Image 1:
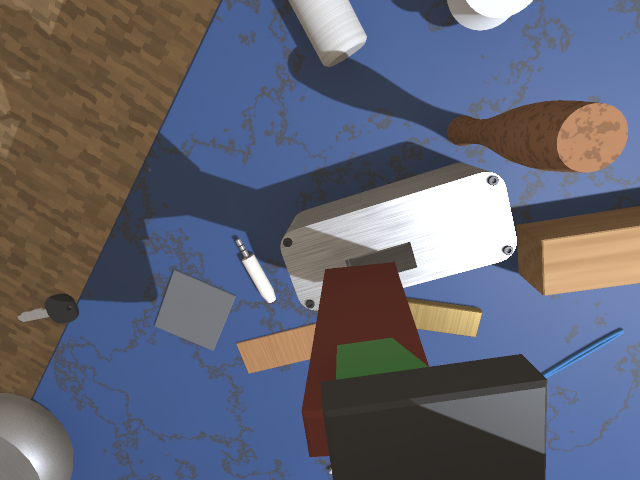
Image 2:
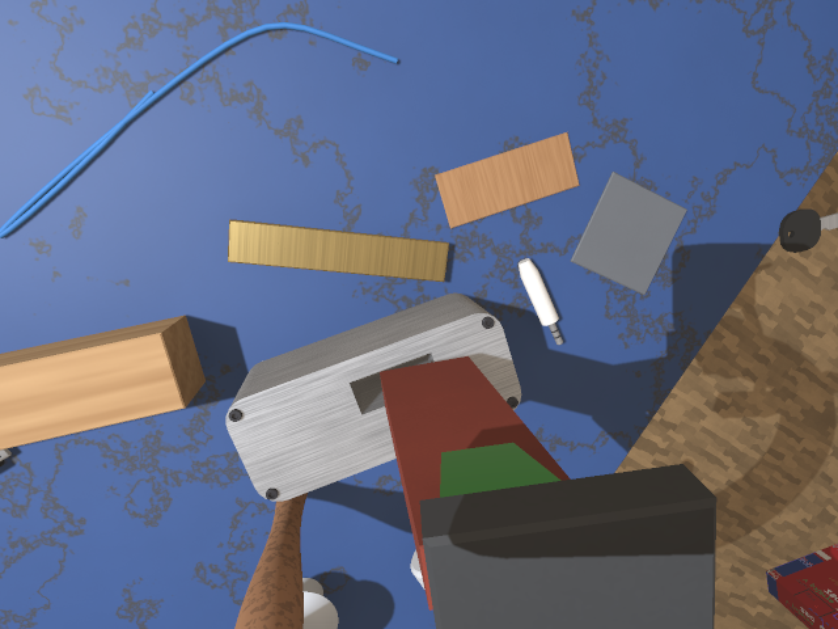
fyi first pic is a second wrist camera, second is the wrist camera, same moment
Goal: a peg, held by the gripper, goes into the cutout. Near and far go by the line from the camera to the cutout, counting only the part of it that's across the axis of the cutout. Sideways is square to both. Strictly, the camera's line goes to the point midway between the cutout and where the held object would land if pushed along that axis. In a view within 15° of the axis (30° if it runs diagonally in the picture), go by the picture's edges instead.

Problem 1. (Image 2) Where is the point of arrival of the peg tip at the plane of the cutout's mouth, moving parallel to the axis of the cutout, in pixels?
[422, 372]
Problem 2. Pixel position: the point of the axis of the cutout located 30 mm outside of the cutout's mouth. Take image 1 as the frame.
[386, 285]
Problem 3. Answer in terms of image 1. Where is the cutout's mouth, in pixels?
[381, 263]
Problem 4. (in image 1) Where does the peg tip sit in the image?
[360, 278]
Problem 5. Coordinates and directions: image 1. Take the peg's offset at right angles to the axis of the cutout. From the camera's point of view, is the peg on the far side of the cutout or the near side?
The far side
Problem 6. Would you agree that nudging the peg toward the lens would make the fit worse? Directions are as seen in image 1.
No
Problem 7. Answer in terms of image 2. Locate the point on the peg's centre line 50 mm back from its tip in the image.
[452, 435]
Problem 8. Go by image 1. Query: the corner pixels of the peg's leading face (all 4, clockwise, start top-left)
[327, 270], [392, 263], [394, 286], [330, 292]
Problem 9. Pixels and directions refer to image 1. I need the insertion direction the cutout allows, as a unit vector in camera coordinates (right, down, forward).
[0.07, -0.28, 0.96]
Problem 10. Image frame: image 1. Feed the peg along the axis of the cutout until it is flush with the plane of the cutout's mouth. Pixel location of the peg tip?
[360, 271]
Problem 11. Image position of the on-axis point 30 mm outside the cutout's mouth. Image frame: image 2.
[405, 412]
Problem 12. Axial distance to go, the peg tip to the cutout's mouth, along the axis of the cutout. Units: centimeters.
1.02 cm
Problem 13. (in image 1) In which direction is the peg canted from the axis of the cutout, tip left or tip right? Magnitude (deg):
0 degrees
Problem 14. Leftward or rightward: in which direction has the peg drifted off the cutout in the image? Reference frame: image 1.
Leftward
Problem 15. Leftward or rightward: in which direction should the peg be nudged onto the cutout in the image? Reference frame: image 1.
Rightward
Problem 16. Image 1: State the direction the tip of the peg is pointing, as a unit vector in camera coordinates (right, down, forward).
[0.07, -0.28, 0.96]
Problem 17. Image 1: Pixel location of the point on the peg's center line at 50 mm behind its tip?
[364, 325]
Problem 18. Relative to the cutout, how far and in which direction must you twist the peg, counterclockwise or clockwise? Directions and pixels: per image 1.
Twist it 11° counterclockwise.
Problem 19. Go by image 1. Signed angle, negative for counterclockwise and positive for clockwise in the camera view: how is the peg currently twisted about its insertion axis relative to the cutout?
11°
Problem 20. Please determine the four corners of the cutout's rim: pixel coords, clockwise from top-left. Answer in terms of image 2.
[349, 382], [431, 352], [442, 384], [361, 414]
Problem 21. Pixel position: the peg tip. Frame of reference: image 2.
[426, 380]
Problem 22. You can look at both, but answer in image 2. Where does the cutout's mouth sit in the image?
[396, 383]
